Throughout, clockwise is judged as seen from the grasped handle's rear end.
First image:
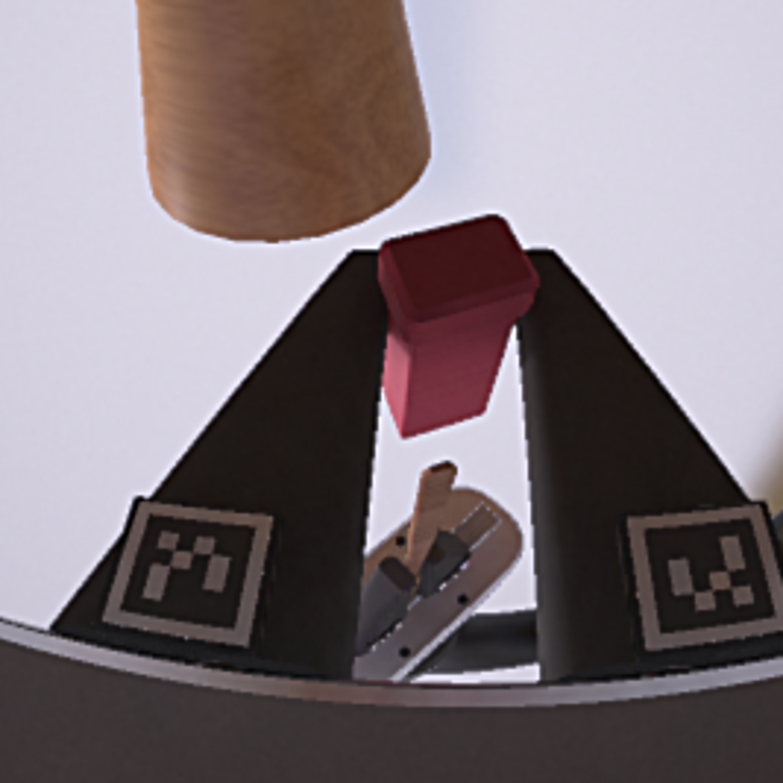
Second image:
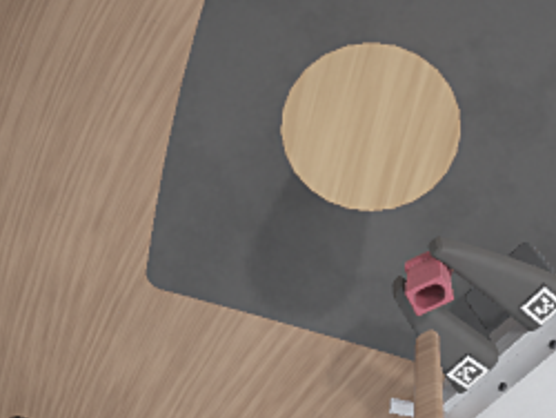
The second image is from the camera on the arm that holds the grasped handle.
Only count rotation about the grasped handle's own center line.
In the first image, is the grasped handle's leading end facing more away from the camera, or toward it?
Toward

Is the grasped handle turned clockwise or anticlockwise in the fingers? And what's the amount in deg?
Anticlockwise, 26°
